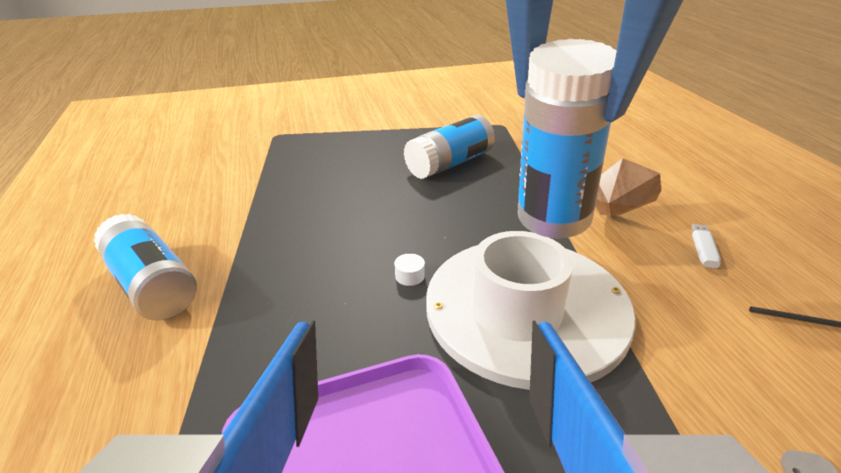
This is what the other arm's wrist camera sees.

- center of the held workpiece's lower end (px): (554, 216)
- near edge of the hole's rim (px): (518, 283)
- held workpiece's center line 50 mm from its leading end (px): (563, 141)
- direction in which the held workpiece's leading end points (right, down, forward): [0.07, 0.74, 0.67]
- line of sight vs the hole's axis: 53.1 degrees
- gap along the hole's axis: 43.0 mm
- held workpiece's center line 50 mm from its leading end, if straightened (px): (568, 135)
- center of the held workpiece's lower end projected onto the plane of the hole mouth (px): (544, 274)
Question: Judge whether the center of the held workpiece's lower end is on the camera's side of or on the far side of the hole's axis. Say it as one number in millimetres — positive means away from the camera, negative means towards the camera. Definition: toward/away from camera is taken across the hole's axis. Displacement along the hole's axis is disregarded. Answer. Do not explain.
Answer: -12.8
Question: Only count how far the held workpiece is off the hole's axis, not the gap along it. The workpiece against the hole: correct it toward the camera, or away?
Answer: away
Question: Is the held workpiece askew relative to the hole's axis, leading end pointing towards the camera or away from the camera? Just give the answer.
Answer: away
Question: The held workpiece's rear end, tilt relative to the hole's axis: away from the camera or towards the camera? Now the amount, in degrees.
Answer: towards, 7.6 degrees
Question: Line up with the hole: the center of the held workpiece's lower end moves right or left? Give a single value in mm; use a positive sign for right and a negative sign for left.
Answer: -14.7
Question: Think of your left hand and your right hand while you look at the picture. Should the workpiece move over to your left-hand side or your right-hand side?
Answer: It should move over to the left-hand side.
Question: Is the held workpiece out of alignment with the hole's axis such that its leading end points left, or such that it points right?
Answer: right
